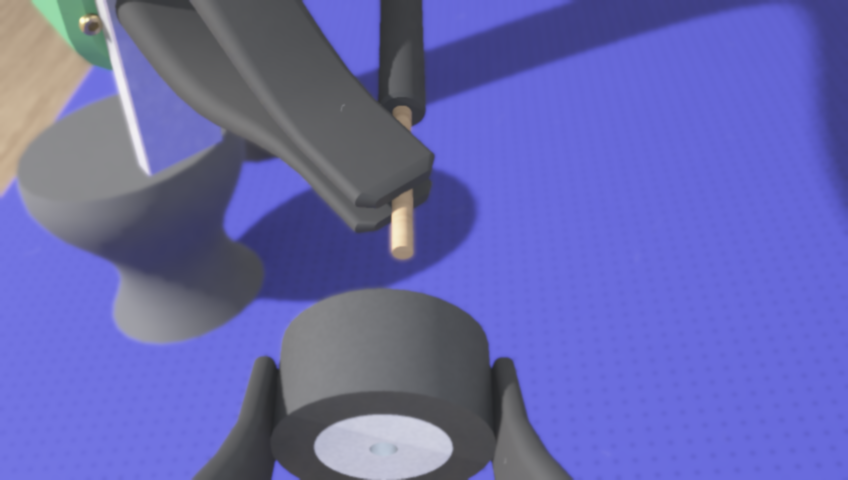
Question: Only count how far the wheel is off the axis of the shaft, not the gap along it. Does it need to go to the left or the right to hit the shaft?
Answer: right

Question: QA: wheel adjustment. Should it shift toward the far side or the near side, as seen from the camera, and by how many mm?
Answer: Near side, 9.6 mm
